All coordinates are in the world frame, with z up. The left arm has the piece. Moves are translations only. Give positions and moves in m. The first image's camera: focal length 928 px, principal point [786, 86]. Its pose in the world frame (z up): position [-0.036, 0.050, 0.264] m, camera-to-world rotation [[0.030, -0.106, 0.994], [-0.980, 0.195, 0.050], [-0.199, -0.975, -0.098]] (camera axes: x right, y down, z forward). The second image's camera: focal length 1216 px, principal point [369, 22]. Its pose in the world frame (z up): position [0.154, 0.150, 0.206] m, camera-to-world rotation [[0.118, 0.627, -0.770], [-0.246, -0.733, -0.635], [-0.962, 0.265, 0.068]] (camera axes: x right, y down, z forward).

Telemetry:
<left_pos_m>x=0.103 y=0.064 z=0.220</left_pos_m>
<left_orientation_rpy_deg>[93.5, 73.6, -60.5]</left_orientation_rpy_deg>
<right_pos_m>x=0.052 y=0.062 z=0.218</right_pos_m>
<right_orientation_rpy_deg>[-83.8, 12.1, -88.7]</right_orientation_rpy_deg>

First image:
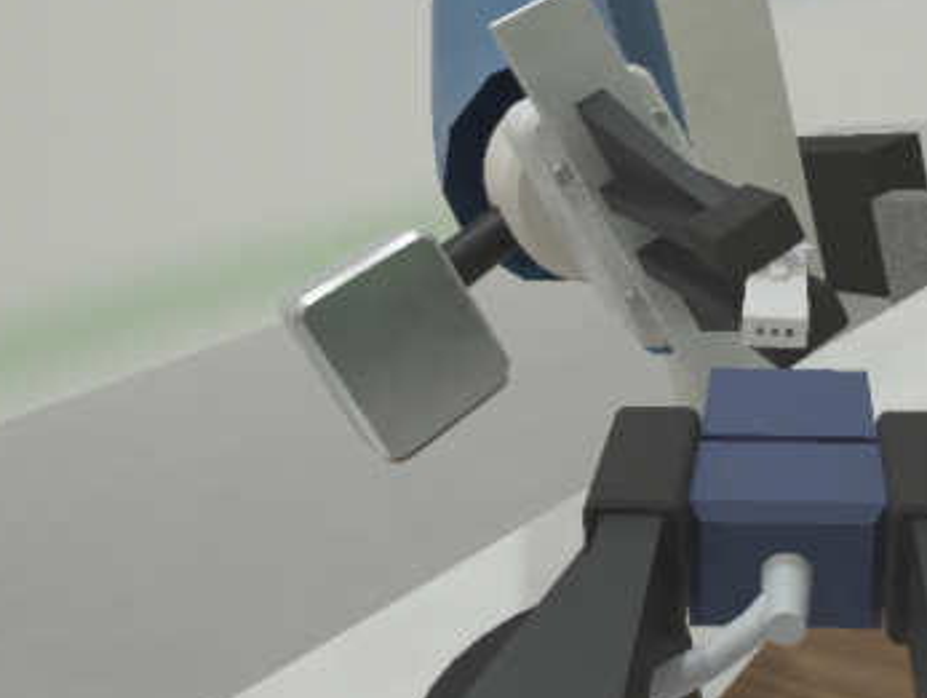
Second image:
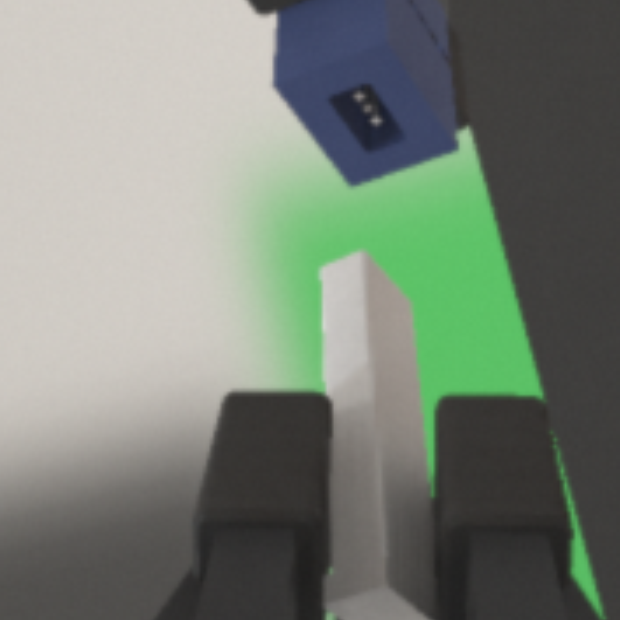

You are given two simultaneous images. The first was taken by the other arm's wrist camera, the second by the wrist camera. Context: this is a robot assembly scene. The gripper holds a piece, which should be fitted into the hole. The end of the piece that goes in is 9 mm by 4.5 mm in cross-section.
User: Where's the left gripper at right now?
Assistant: x=0.103 y=0.064 z=0.220
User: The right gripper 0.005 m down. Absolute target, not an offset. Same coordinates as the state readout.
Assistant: x=0.052 y=0.062 z=0.213
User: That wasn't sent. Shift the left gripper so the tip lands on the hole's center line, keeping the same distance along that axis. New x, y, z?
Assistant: x=0.103 y=0.062 z=0.220
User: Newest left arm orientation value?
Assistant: [93.5, 73.6, -60.5]
